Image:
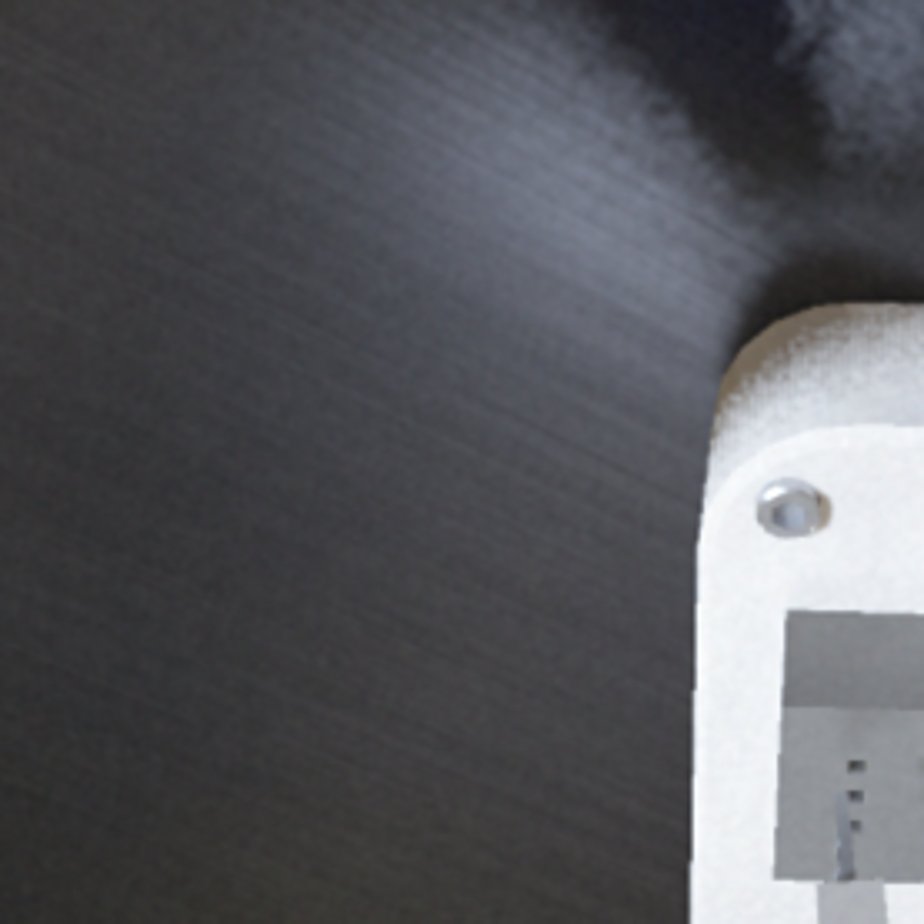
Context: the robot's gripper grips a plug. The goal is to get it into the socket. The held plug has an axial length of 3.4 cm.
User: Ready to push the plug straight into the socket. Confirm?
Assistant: Not yet. Tilt the plug's back end 3° to the left and 4° away from the viewer, pivoting on its tip. Twist it 4° clockwise, as seen from its back end. Shift the plug 1 mm to the right and 4 mm away from the viewer. Then slide it straight in.
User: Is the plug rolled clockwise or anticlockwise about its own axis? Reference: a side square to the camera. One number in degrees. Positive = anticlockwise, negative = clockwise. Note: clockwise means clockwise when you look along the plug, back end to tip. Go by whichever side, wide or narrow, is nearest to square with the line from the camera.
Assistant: -3
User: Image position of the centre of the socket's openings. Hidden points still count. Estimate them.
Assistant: (856, 798)
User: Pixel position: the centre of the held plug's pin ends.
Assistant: (841, 832)
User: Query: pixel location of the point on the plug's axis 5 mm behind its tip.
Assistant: (847, 902)
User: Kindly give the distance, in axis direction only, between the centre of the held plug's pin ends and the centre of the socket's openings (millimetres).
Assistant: 6
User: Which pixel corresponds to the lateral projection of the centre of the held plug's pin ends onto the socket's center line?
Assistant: (857, 885)
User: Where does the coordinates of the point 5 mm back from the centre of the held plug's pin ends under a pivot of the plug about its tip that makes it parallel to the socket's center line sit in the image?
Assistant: (842, 907)
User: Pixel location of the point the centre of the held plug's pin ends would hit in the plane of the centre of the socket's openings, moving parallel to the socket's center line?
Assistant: (841, 746)
